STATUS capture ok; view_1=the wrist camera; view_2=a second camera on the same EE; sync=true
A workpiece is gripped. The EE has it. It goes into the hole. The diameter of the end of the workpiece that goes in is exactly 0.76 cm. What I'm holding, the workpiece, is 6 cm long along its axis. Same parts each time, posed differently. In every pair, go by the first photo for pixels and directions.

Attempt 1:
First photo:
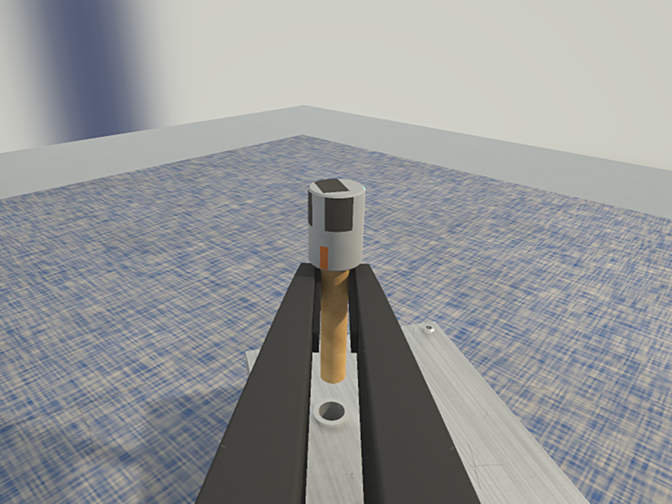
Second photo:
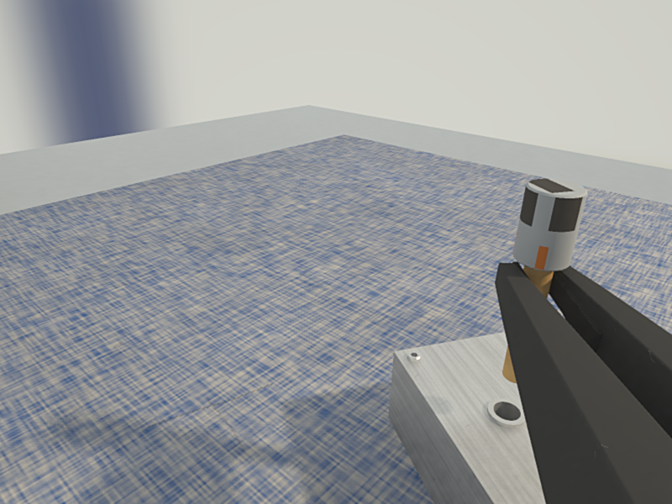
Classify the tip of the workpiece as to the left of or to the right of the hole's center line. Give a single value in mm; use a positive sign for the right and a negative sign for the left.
0.1
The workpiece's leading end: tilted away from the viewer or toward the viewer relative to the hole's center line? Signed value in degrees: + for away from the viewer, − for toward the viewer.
0
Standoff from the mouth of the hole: 13.7 mm

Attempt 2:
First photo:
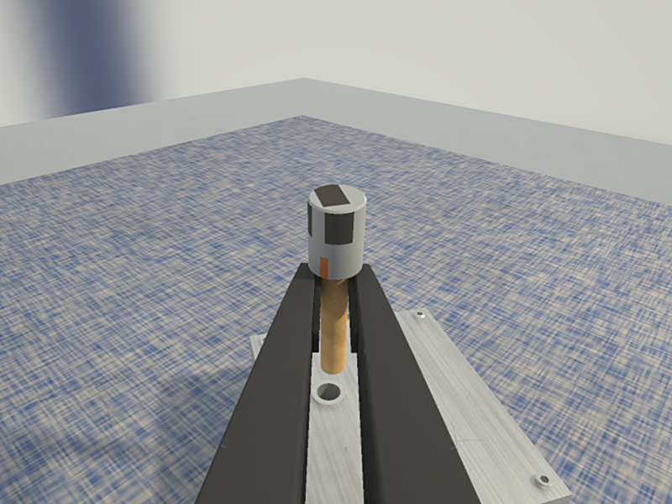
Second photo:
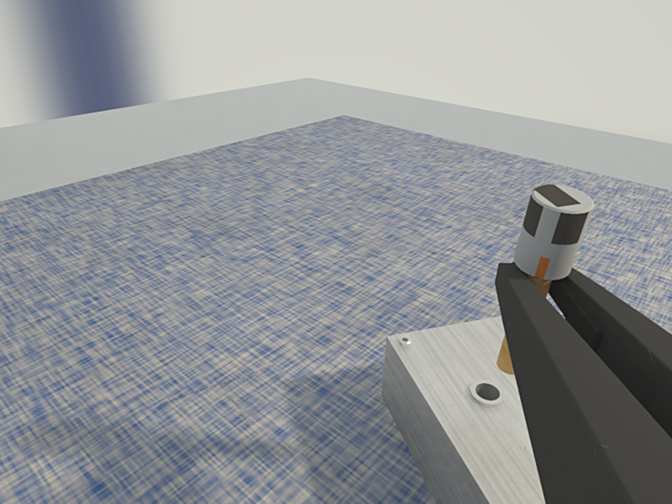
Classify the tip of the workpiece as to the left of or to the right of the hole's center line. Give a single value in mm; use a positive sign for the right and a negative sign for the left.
1.1
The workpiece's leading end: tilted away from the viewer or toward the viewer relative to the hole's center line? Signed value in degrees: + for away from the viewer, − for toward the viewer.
6
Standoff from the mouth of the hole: 19.4 mm

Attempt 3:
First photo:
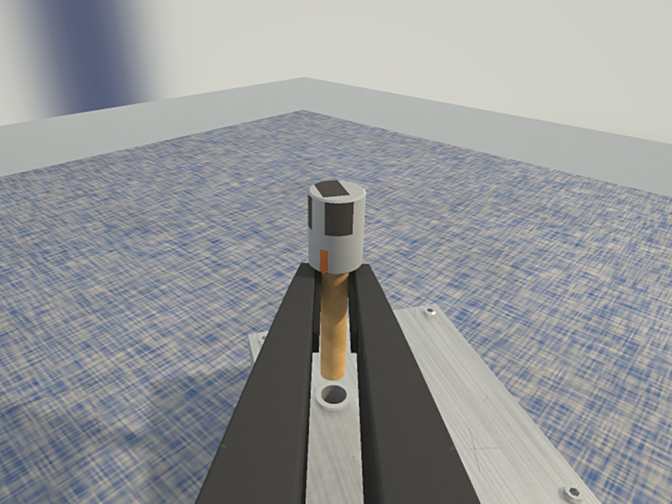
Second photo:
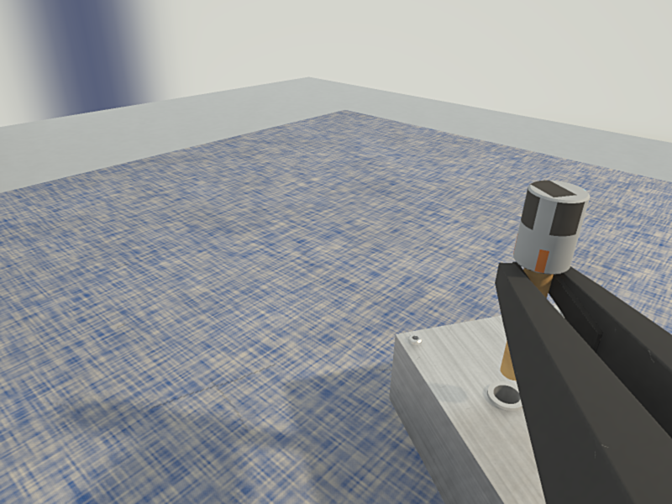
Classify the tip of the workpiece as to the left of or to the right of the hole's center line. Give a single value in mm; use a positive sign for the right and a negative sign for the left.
-0.5
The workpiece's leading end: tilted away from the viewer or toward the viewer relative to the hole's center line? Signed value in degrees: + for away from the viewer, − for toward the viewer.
0
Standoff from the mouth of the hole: 10.2 mm

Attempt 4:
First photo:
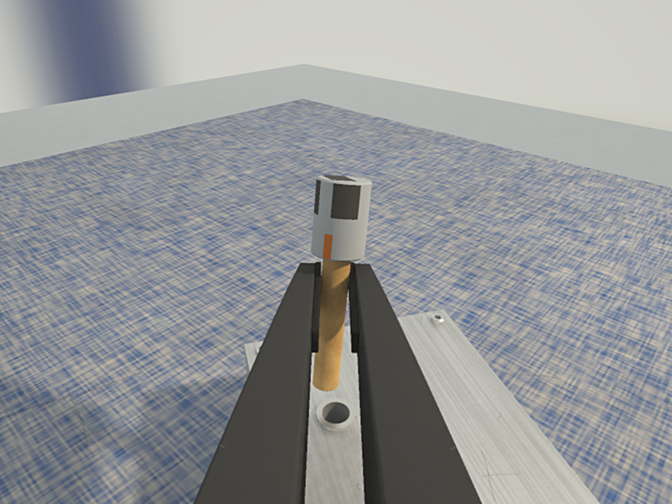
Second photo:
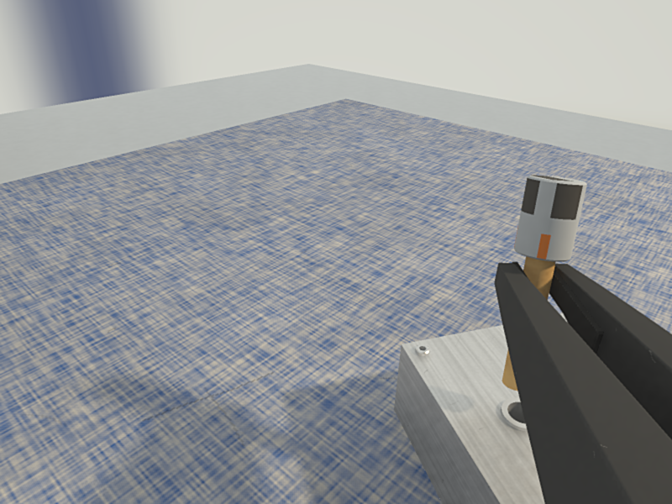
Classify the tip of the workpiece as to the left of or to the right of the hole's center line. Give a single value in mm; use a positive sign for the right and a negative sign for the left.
-3.3
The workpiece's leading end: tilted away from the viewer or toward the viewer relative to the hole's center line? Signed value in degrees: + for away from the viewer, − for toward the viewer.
-15
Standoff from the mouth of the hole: 9.1 mm

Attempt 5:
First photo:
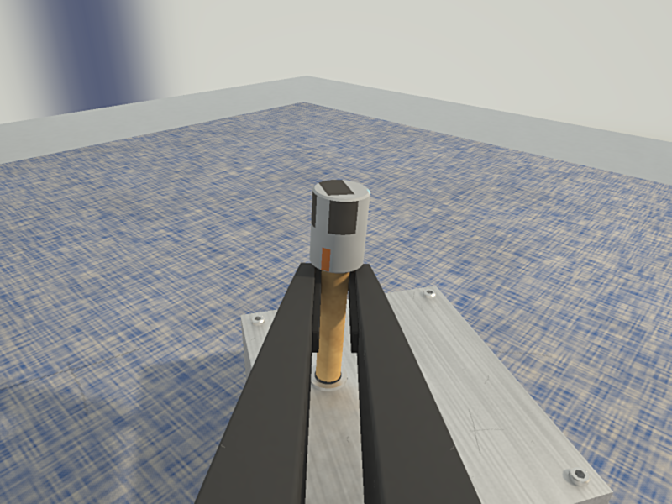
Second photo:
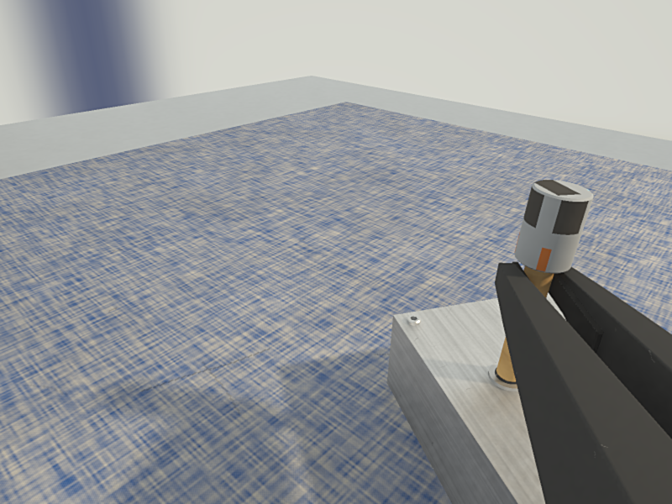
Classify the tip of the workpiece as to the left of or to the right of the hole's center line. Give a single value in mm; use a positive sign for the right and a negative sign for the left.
0.0
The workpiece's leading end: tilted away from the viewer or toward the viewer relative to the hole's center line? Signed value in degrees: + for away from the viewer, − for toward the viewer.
-1
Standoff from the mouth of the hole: 0.3 mm
